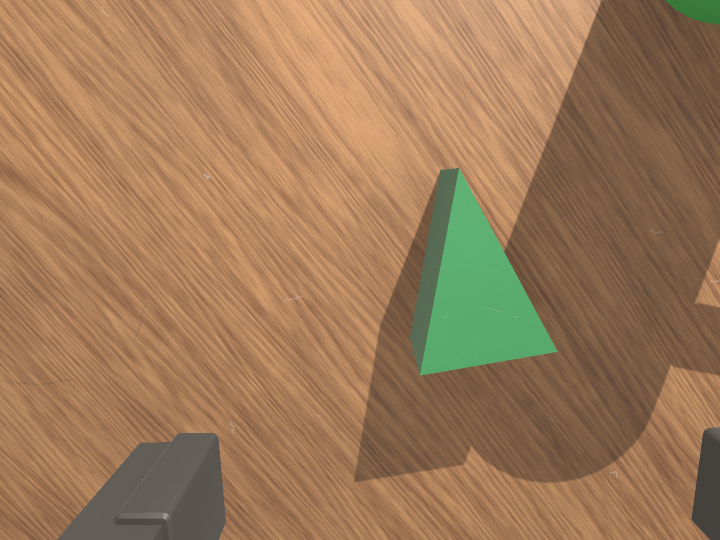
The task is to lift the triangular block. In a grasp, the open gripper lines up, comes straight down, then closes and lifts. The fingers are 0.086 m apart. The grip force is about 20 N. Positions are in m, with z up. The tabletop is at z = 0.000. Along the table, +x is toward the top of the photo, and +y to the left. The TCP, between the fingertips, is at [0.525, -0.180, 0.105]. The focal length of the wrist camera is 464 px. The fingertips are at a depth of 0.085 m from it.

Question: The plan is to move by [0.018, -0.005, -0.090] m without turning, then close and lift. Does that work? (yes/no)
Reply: yes

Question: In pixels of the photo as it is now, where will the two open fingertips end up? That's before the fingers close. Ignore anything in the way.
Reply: [308, 279] and [544, 275]

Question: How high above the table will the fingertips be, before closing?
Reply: 0.015 m

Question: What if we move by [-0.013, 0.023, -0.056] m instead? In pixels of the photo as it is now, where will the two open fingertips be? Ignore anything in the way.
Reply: [208, 398] and [487, 395]
